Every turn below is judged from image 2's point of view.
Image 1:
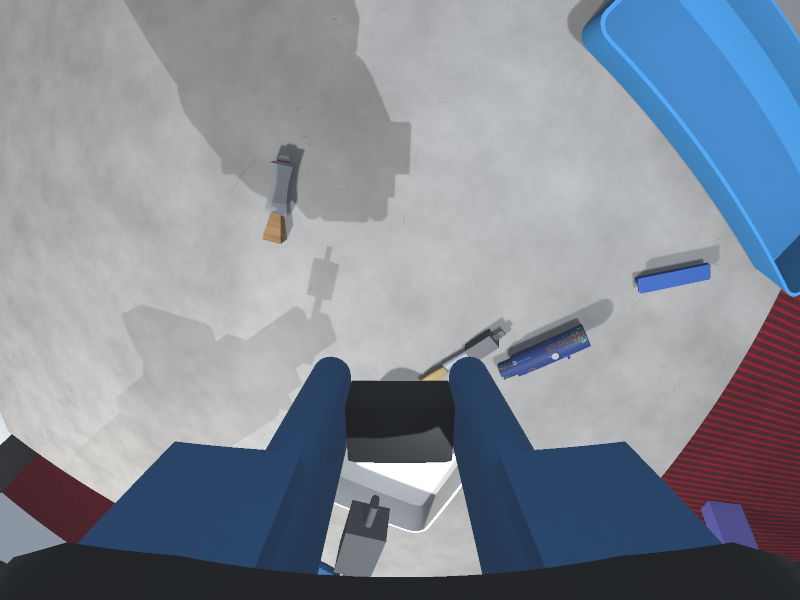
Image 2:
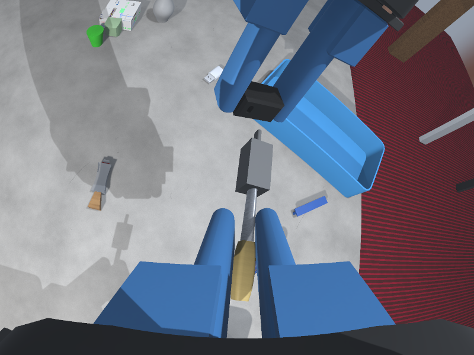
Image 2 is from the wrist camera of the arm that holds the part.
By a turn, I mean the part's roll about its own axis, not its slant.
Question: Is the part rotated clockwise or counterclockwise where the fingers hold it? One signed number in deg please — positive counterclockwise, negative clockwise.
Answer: -25
